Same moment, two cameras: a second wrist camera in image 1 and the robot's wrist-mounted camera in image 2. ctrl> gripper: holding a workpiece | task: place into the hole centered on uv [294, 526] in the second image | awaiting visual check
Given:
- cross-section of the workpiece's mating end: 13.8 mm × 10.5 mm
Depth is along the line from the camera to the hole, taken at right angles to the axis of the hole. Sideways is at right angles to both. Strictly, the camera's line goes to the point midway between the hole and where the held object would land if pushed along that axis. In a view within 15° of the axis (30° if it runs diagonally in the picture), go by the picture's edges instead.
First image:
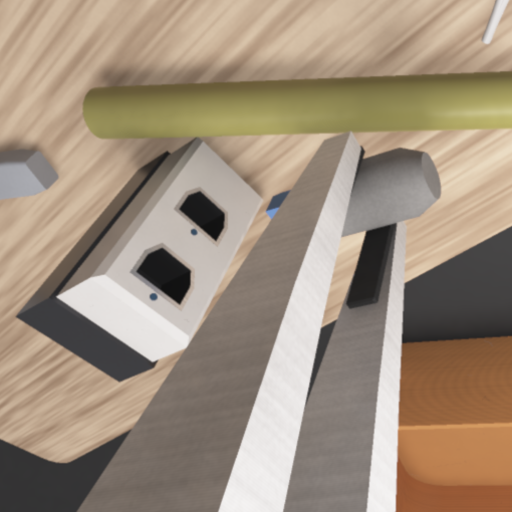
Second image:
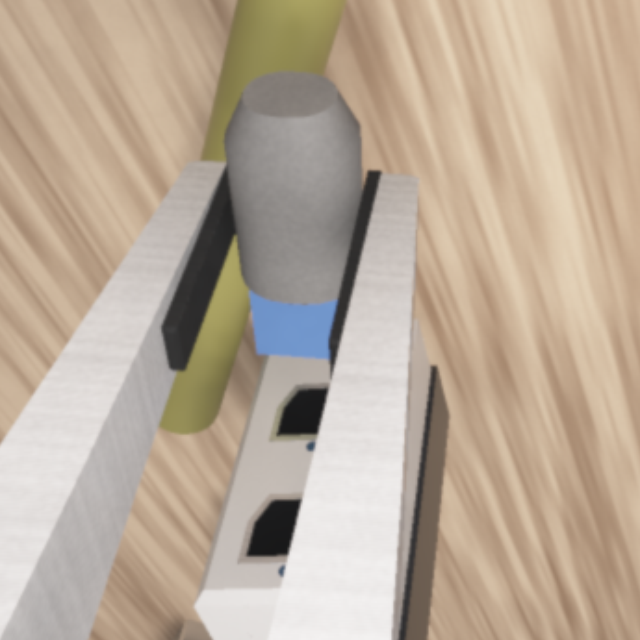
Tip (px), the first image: (285, 218)
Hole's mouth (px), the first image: (167, 273)
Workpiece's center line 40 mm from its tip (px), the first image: (421, 178)
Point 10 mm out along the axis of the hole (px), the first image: (192, 261)
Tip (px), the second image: (309, 333)
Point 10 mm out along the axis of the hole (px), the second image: (278, 489)
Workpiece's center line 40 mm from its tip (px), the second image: (291, 112)
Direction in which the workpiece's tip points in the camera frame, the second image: [-0.02, 0.76, 0.65]
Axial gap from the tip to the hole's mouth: 30.4 mm
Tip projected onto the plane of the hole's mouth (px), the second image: (352, 458)
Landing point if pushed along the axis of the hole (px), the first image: (209, 256)
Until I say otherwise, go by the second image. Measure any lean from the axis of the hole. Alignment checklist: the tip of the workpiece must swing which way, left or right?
right
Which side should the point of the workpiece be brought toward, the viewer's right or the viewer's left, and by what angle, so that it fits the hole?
The viewer's right, 10.1°
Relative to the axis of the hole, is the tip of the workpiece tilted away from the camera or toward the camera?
Away
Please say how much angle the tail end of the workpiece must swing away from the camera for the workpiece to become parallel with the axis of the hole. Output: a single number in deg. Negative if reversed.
4.2
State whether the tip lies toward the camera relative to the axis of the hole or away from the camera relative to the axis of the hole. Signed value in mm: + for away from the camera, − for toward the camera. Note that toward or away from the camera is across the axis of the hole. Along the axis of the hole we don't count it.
8.7
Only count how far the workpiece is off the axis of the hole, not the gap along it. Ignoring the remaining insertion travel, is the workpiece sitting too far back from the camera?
Yes.
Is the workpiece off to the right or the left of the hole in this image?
The right
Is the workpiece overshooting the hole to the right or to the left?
right
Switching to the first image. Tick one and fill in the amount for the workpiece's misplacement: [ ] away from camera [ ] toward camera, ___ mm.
Away from camera, 15.5 mm
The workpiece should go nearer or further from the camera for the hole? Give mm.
Nearer, 15.5 mm.
